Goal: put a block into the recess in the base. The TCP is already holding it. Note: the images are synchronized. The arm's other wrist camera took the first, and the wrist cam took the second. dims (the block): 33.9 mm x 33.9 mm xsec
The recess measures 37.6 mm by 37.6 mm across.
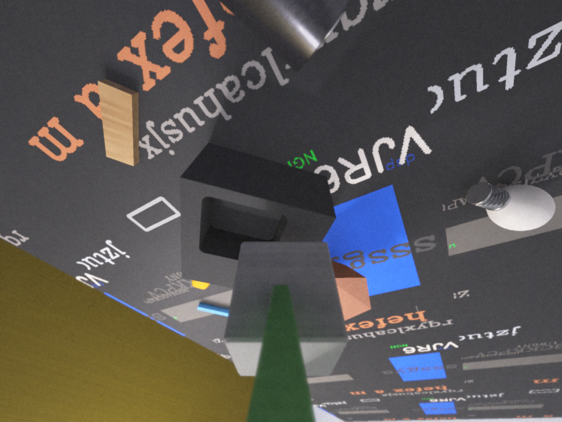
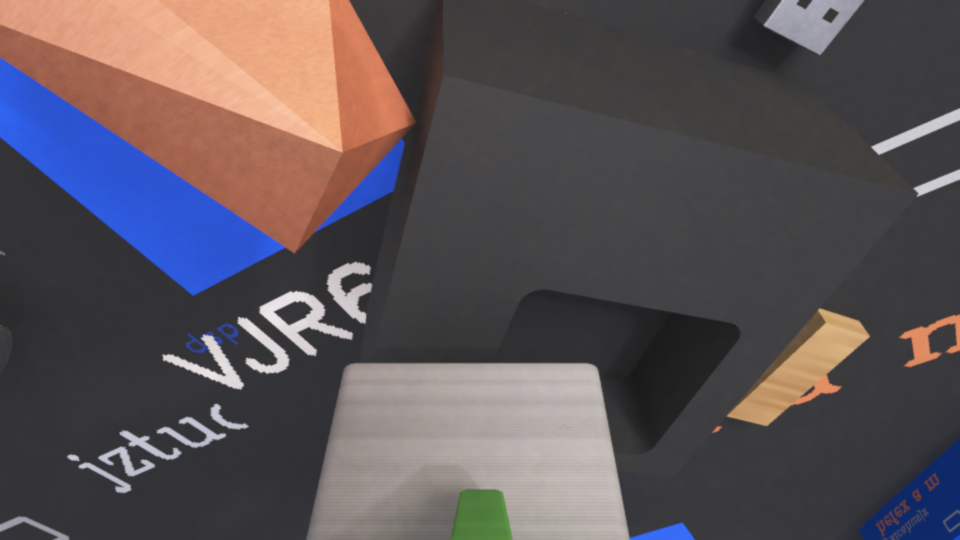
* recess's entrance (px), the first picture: (240, 235)
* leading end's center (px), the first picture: (284, 266)
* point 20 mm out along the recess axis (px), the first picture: (230, 271)
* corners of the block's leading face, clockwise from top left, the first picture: (243, 241), (325, 241), (316, 285), (251, 285)
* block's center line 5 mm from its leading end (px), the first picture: (284, 276)
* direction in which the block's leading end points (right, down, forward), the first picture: [0.00, -0.64, 0.77]
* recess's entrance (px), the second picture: (595, 383)
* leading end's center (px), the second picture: (472, 435)
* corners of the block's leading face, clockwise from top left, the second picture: (350, 363), (591, 363), (569, 493), (376, 493)
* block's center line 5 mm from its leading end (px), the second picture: (471, 464)
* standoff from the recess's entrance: 12.7 mm
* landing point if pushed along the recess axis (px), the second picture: (469, 369)
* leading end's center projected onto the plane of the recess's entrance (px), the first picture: (285, 244)

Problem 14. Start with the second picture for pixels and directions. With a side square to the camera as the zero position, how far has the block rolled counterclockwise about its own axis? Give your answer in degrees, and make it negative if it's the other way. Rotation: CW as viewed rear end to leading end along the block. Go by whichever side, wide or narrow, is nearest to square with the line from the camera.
1

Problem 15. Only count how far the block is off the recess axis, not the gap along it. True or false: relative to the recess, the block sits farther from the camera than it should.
False

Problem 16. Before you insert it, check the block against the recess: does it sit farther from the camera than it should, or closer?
Closer

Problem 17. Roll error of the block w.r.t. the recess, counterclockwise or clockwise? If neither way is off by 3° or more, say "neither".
counterclockwise

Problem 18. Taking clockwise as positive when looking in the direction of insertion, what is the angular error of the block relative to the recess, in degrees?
-16°

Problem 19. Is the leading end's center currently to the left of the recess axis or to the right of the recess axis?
left

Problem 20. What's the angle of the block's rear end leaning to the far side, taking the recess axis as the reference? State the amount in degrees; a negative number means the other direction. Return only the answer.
-1

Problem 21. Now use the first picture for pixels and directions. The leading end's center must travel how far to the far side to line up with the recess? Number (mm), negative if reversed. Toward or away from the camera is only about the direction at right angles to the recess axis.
-1.4
